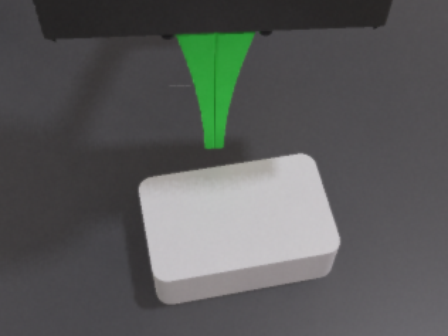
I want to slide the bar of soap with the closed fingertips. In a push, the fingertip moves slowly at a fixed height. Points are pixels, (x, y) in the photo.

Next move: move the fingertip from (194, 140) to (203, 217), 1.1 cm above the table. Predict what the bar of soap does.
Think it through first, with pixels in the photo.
In the photo, it goes mostly down.
The center of mass is at (237, 227).
The push's line passes left of the center of mass.
Pushing down, left of the center of mass, turns it counterclockwise.
Answer: It slides, and turns counterclockwise by about 15° (seen from above).
